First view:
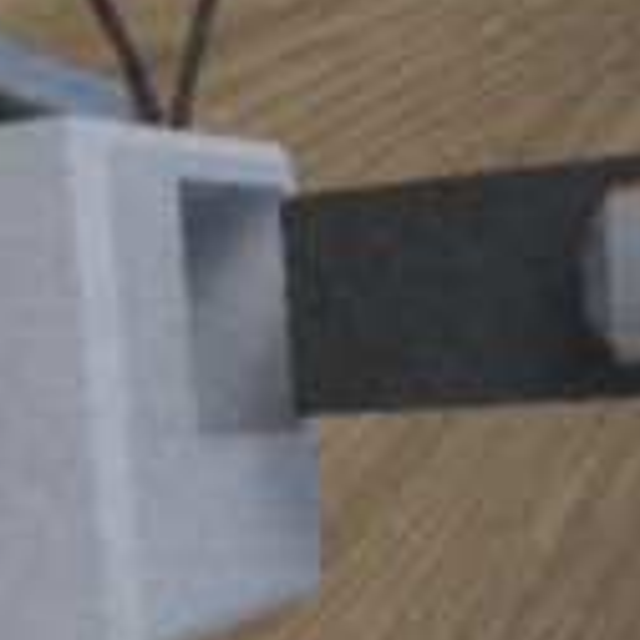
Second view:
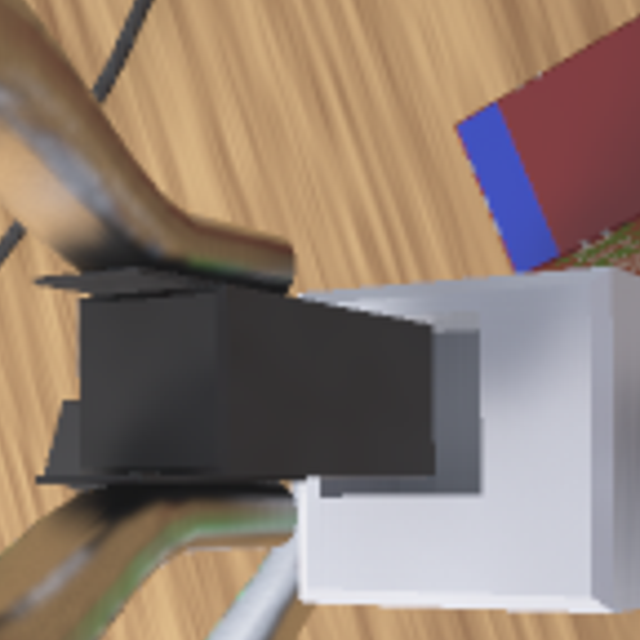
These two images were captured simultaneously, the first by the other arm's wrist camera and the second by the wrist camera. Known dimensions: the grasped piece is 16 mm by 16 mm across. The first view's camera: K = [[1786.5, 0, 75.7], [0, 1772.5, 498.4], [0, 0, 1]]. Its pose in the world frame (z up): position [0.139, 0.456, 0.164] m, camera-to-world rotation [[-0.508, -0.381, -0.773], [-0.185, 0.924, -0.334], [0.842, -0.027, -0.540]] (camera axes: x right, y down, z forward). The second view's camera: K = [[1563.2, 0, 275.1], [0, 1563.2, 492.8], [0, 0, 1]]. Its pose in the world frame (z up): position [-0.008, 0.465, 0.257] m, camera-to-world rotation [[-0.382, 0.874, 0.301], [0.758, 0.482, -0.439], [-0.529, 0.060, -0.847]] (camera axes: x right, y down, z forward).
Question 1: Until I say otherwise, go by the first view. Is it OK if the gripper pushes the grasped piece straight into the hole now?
Yes. It's lined up and straight, so guide it straight in.
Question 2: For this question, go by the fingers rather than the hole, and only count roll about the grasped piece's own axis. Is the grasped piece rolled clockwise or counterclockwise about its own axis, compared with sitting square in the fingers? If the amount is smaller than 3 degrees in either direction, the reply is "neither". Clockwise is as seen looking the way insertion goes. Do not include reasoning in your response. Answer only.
neither
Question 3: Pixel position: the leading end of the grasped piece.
[322, 305]
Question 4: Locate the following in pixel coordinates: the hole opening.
[243, 312]
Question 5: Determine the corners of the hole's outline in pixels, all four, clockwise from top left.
[176, 177], [284, 186], [302, 430], [198, 453]
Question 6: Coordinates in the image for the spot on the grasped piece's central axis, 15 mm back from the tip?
[519, 288]
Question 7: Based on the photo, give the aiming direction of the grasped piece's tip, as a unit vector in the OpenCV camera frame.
[-0.87, 0.03, 0.49]
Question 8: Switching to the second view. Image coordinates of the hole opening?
[398, 406]
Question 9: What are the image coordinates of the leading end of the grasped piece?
[370, 403]
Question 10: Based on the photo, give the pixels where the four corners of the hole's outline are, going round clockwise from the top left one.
[319, 321], [480, 310], [481, 495], [320, 496]
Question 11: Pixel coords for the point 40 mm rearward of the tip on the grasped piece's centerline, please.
[151, 383]
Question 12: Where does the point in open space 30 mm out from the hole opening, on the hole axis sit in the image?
[253, 392]
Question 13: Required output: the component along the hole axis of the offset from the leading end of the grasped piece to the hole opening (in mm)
6.5 mm
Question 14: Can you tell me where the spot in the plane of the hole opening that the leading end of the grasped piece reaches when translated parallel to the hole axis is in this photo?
[398, 406]
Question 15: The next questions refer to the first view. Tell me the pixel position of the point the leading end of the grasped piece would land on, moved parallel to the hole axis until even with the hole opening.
[243, 312]
